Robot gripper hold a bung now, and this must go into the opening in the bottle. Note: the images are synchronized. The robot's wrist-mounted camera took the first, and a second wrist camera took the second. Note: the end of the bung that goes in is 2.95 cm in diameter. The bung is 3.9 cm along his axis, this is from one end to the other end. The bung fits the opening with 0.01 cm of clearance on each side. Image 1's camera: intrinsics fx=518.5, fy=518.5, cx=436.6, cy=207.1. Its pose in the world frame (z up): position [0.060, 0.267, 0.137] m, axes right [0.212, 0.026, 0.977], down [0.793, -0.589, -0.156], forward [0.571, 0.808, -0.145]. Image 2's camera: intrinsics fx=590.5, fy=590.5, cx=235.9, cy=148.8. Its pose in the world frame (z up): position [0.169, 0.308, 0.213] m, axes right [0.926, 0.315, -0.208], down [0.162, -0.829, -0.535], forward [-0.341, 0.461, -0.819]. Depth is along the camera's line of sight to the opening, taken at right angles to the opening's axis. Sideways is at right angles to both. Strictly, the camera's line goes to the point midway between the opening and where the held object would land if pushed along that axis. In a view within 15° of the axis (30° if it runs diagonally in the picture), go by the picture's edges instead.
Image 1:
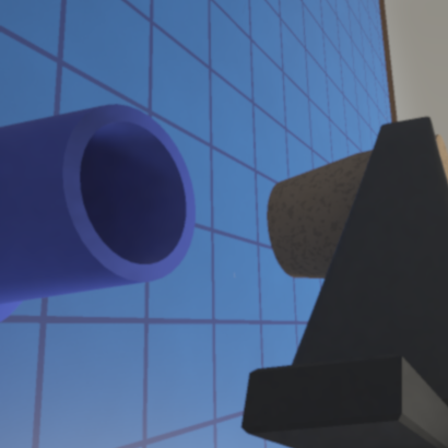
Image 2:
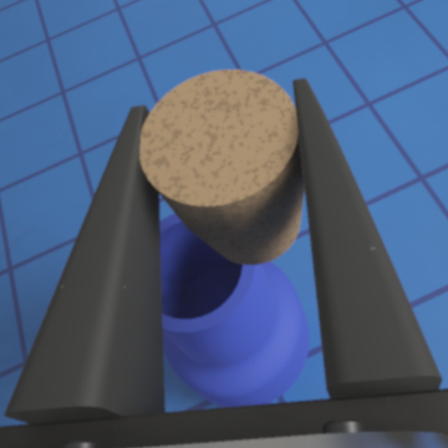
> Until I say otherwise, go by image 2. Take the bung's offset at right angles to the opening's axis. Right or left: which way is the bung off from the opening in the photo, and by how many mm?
Right, 20.2 mm
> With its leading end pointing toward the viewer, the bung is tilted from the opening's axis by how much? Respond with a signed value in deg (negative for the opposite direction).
0
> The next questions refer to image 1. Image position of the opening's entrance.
(140, 193)
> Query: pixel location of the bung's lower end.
(290, 229)
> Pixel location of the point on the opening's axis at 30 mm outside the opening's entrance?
(275, 168)
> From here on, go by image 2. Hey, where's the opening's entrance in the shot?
(190, 266)
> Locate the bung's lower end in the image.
(253, 220)
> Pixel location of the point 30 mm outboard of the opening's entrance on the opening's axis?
(156, 220)
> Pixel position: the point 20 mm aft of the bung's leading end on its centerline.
(237, 180)
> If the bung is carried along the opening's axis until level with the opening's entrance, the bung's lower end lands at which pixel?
(269, 256)
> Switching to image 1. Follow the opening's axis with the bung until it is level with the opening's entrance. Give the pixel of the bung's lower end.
(202, 243)
